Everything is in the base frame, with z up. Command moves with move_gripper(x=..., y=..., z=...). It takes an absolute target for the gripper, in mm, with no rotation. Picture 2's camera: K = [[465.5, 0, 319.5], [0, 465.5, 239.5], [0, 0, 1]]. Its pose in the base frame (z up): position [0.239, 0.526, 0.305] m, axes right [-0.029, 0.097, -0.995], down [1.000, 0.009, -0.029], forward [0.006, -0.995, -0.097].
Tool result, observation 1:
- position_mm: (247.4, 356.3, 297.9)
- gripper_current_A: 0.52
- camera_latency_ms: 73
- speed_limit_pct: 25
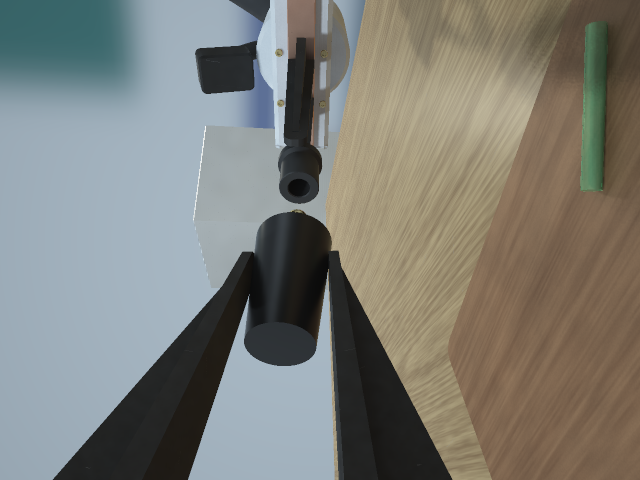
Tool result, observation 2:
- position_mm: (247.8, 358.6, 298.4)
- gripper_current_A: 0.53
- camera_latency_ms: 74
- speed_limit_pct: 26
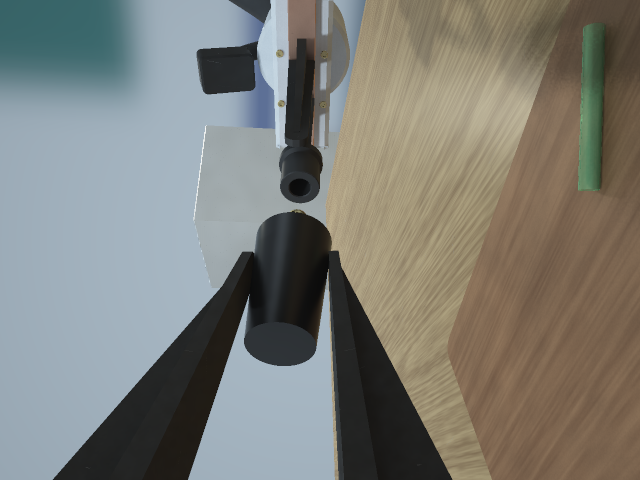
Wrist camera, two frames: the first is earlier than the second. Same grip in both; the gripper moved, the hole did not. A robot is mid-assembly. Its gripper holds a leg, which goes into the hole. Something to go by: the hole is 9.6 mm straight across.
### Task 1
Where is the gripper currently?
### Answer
(247.8, 358.6, 298.4)

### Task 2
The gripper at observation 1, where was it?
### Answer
(247.4, 356.3, 297.9)
